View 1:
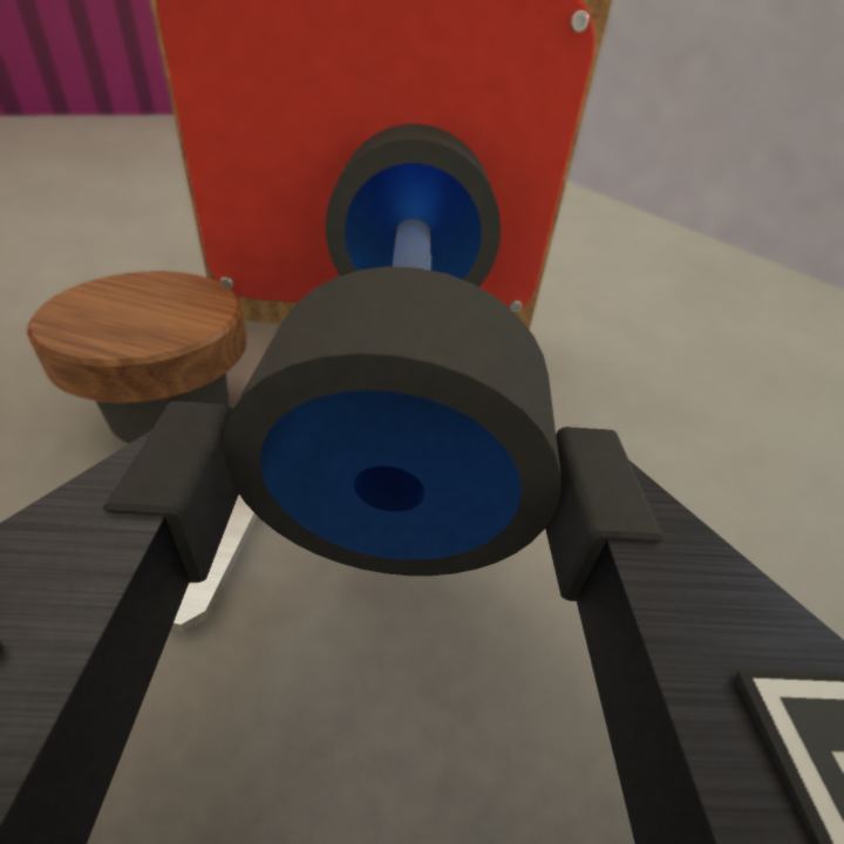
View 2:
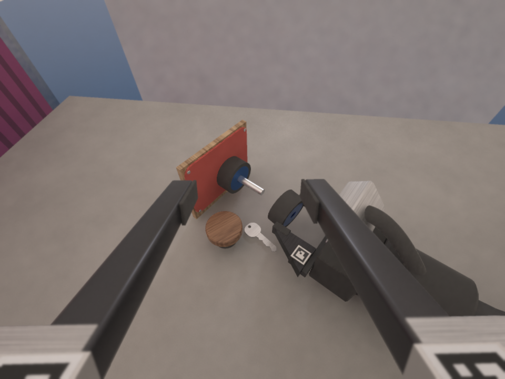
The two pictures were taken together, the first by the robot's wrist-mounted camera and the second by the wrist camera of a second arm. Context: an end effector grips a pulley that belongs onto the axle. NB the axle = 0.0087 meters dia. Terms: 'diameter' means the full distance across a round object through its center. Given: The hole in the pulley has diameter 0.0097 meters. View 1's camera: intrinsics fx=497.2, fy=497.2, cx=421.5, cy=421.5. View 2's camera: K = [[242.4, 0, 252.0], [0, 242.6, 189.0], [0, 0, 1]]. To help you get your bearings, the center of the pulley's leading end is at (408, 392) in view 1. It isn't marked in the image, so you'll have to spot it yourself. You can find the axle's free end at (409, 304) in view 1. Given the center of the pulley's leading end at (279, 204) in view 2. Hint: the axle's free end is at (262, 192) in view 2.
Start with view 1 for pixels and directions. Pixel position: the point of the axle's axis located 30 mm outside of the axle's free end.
(405, 394)
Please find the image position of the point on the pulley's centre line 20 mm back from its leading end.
(389, 488)
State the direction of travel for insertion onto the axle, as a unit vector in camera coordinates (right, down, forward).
[0.00, -0.64, 0.77]
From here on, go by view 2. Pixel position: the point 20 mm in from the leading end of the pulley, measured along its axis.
(293, 214)
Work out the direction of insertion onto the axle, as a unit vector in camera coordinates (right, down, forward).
[-0.78, -0.48, 0.39]
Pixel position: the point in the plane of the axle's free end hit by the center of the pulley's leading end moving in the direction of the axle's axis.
(262, 193)
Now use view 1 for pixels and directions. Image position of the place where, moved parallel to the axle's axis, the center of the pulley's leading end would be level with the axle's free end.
(411, 317)
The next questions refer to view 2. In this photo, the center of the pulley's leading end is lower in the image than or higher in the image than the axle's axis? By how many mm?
lower, 1.2 mm
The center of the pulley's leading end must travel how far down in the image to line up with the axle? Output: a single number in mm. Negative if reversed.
-1.2
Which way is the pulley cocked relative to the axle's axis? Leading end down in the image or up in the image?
up
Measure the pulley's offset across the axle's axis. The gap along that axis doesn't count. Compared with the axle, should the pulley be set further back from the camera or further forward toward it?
Further forward
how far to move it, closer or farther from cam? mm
closer, 2.8 mm
